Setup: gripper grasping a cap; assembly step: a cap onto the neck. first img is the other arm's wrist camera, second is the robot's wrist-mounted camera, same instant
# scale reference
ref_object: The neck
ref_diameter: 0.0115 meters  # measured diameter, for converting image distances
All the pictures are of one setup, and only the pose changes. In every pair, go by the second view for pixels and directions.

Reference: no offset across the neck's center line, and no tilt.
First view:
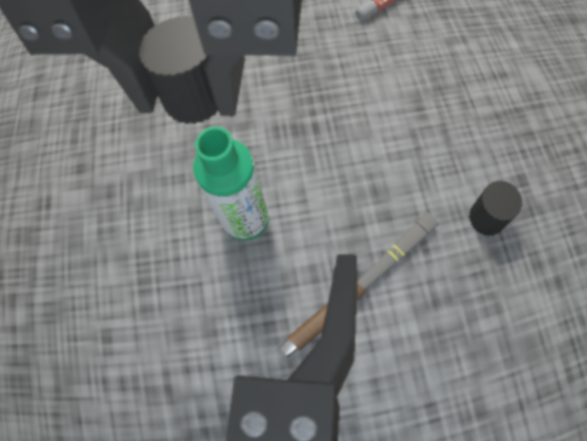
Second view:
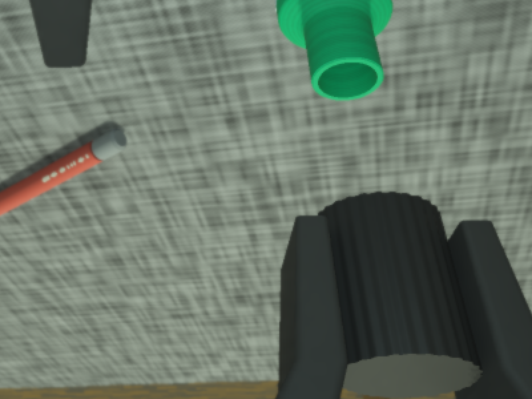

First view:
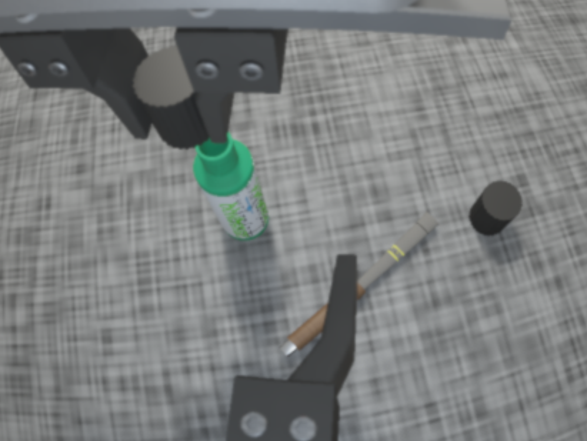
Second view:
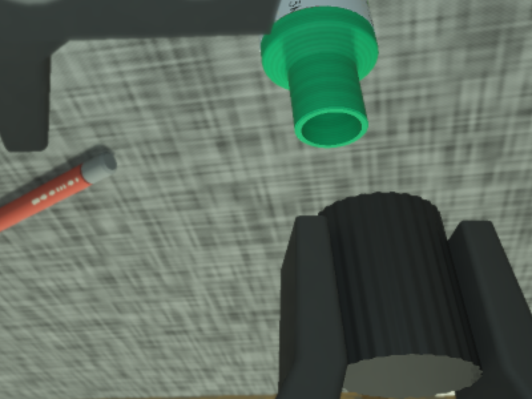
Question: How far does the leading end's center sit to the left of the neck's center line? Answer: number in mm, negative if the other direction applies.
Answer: -4
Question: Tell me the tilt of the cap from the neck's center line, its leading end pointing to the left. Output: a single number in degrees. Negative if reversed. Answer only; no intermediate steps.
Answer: 0
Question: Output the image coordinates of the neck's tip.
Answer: (331, 129)
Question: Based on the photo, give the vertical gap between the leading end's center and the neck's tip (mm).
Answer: 17 mm

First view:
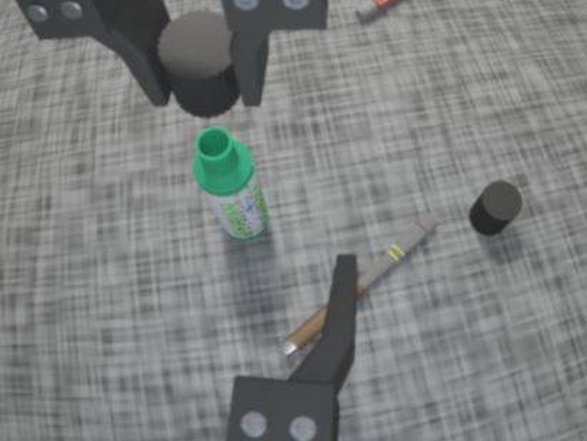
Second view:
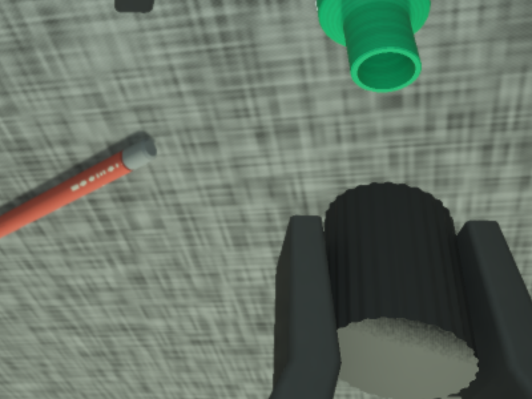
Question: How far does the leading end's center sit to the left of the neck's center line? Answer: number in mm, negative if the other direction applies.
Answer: 4
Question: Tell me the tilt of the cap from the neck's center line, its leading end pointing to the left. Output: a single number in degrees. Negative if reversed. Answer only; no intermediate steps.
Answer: -4
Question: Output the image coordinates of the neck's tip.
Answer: (386, 71)
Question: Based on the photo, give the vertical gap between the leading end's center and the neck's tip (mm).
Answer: 29 mm
